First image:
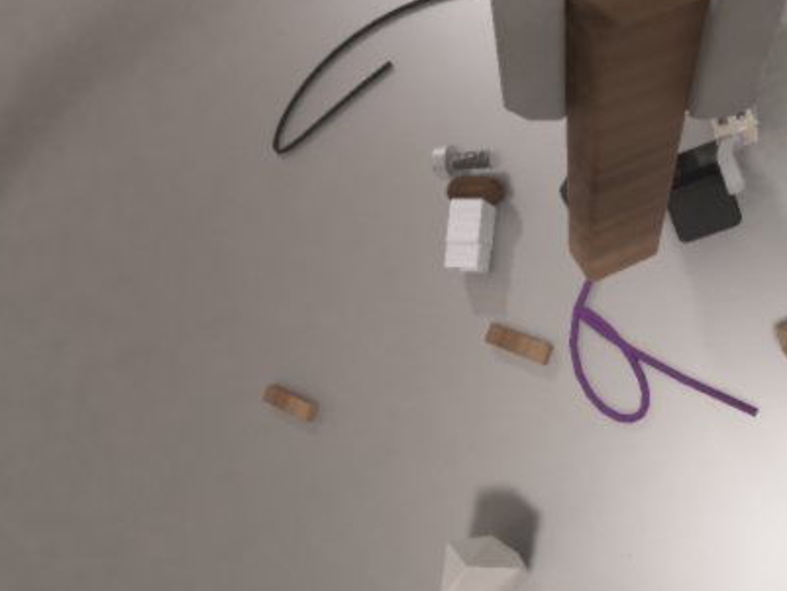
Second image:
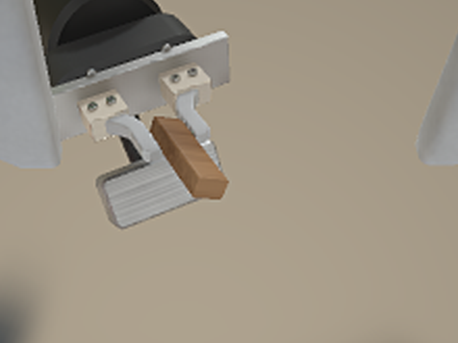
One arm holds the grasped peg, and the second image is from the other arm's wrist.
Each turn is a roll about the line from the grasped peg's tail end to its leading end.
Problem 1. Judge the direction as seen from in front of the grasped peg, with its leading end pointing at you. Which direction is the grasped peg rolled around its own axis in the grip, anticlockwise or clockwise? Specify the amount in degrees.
clockwise, 27.1°
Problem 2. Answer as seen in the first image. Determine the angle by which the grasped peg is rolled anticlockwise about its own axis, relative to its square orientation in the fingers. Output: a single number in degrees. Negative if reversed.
27.1
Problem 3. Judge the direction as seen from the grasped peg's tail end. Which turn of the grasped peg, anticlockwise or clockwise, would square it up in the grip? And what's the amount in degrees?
clockwise, 27.1°
